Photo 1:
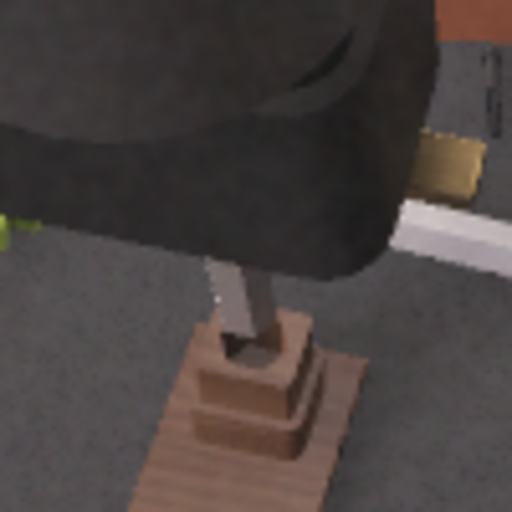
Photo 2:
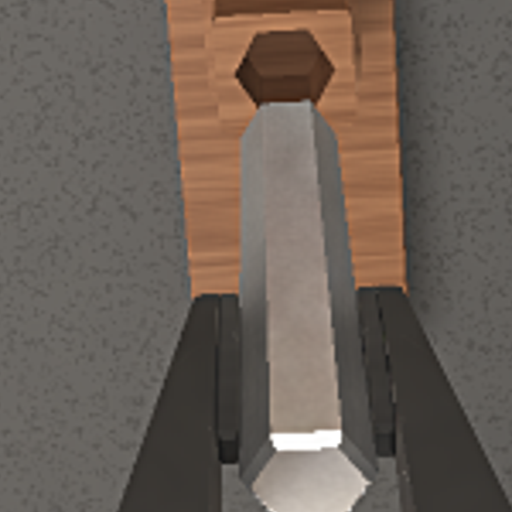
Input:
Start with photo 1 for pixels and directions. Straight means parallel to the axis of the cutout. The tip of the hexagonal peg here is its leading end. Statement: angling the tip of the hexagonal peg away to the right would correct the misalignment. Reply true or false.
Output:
false
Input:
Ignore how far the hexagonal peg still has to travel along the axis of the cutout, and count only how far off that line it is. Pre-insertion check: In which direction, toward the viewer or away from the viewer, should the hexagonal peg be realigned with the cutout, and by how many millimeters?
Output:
Away from the viewer, 1.8 mm
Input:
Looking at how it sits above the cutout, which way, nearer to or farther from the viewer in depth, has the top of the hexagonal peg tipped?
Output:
Toward the viewer
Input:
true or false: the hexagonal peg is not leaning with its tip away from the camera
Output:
false
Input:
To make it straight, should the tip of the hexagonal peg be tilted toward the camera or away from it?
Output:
The tip should be tilted 9° toward the camera.
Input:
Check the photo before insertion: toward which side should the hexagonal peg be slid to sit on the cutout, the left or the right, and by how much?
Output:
The right, 0.8 mm
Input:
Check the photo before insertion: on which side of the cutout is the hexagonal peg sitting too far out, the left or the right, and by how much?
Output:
The left, 0.8 mm
